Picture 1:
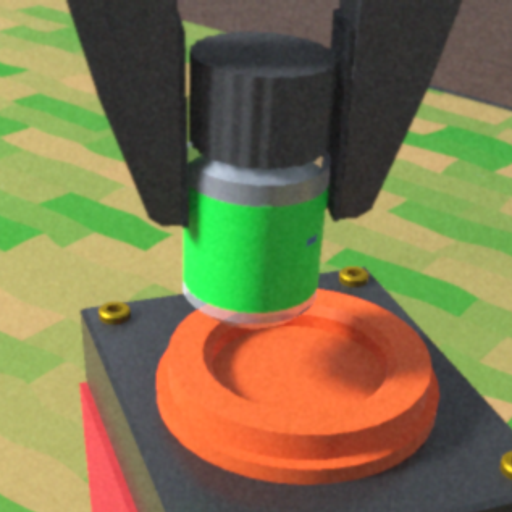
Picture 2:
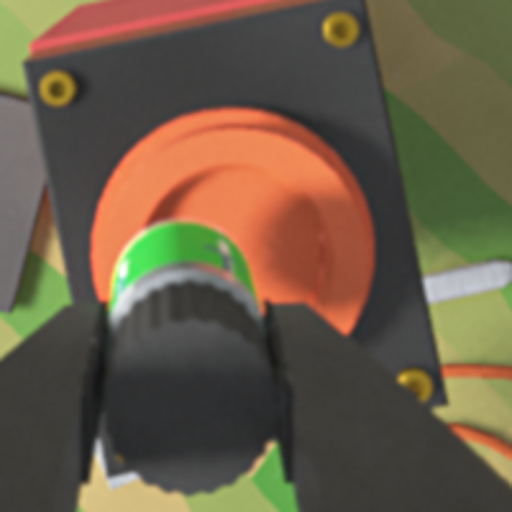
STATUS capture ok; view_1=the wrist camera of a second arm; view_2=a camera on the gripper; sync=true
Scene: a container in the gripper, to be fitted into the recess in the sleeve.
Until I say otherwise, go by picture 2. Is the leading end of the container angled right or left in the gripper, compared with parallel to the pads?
Left
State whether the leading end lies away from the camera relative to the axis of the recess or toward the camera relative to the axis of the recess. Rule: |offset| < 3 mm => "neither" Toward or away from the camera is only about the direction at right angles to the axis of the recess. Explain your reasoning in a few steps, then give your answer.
Picture 2: leading end at (182, 282), recess at (235, 262)
Picture 1: leading end at (249, 299), recess at (299, 353)
Let g be the gap along the axis, d the offset away from picture 2's camera, and s the offset to the right in picture 2
s ≈ -8.6 mm
In picture 2 it looks 1.5 mm out along the axis: 0.34 g + 0.94 d + 0.07 s = 1.5
In picture 1 it looks 7.7 mm out along the axis: 0.83 g - 0.52 d + 0.18 s = 7.7
Solving: g = 10.2 mm, d = -1.5 mm
Final answer: neither
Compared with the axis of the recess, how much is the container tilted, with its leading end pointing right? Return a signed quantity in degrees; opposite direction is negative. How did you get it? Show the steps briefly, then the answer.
Leading end at (182, 282)
30 mm back along its center line: (188, 375)
If it were straight, that would be at (184, 376)
The difference has a component of 4.5 px right
At about 8.35 px/mm, that's 4.5 / 8.35 = 0.5 mm
Its rear end leans asin(0.5 / 30) = 1° that way, so its leading end points left
Final answer: -1
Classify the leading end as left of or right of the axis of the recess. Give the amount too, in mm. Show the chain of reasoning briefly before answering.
Leading end at (182, 282), recess at (235, 262)
Gap along the axis ≈ 10.2 mm
Pushed straight in, it lands at (182, 259)
Its miss has a component of 52.8 px left
Scale that way ≈ 6.17 px/mm
Offset = 52.8 / 6.17 = 8.6 mm
Final answer: Left, 8.6 mm
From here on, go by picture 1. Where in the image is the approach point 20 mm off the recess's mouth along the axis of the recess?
(308, 243)
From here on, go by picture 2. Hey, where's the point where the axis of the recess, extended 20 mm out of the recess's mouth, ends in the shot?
(244, 312)
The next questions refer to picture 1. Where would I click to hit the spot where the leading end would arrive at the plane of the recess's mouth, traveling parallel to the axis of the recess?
(247, 354)
